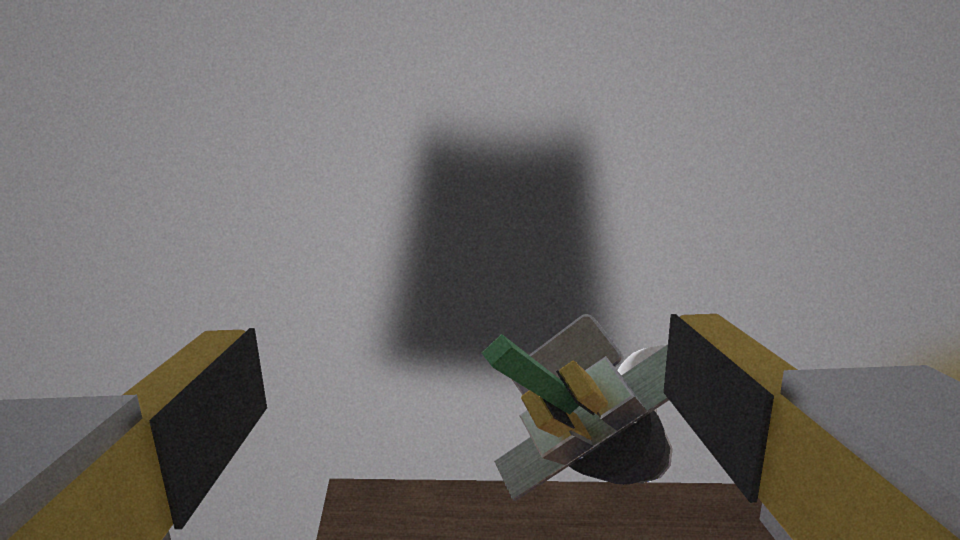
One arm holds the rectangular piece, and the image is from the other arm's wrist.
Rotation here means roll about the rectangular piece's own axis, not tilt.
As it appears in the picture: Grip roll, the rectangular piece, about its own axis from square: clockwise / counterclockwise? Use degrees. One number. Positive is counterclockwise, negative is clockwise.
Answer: 9

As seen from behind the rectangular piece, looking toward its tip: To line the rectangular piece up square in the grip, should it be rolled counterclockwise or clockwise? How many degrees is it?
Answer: Counterclockwise, 9 degrees

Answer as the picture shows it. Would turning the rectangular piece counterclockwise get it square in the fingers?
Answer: No

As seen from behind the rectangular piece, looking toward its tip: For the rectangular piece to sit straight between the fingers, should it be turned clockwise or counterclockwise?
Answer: Counterclockwise
